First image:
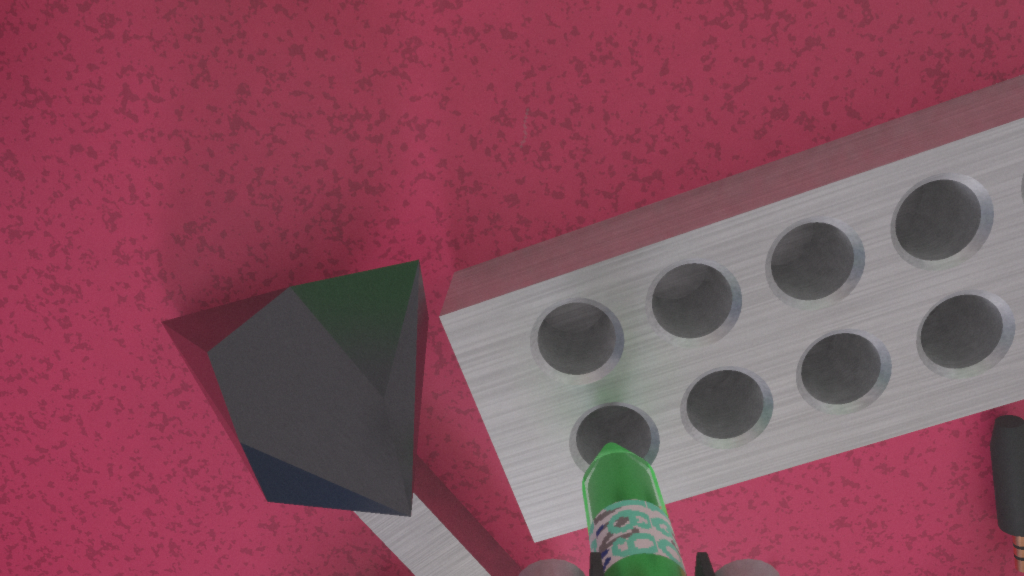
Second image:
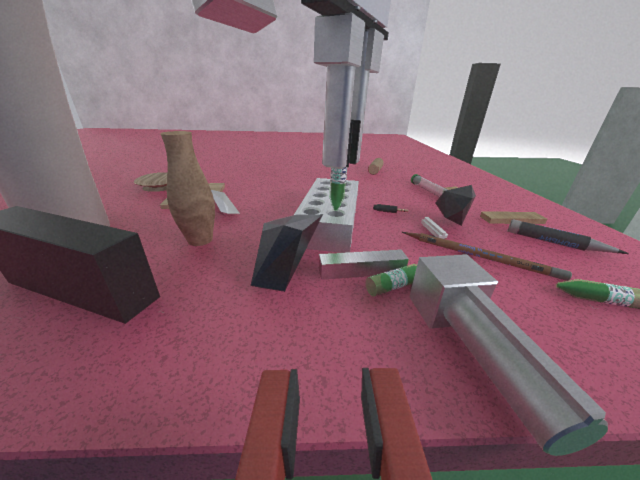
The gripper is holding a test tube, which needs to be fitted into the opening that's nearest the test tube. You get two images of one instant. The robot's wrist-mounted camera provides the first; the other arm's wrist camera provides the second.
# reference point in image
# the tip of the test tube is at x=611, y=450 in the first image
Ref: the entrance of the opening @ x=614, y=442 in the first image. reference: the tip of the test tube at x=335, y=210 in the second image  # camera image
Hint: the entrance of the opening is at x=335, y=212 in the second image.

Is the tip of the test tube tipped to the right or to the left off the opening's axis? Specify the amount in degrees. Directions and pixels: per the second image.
Left, 1°
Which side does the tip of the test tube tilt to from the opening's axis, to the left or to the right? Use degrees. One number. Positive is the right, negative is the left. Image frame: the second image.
-1
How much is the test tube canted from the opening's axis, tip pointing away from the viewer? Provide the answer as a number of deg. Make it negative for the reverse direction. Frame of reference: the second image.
-1
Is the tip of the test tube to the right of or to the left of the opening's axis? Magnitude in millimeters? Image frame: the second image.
0 mm
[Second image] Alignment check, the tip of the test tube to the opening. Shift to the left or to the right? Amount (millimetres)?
0 mm
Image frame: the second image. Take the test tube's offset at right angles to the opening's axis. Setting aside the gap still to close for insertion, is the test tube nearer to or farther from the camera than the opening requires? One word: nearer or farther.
nearer
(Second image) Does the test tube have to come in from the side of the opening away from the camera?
No
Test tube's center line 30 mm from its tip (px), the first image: x=631, y=538
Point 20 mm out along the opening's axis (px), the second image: x=336, y=193
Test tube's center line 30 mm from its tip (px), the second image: x=338, y=180
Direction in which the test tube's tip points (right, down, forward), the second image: [-0.05, 0.88, 0.47]
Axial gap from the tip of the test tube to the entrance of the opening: 3 mm
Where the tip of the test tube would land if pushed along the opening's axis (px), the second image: x=335, y=213
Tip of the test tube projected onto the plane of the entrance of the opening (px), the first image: x=610, y=443
